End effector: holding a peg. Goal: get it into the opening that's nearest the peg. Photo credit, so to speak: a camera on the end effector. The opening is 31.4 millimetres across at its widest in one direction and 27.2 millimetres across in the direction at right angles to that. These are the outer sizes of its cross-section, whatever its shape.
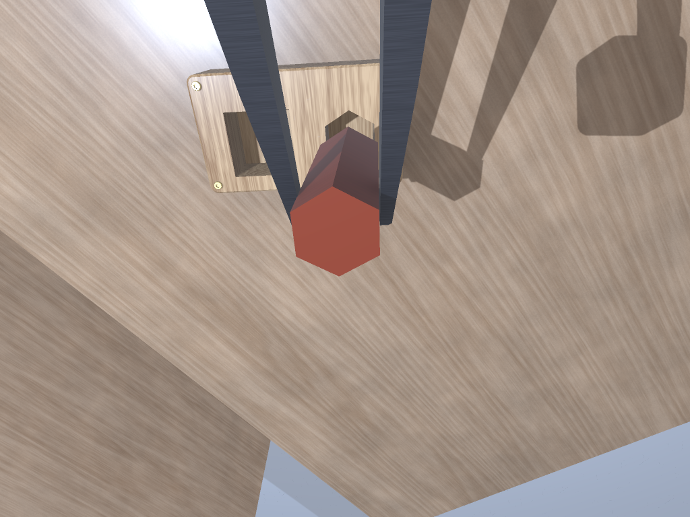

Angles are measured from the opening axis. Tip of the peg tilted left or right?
Right
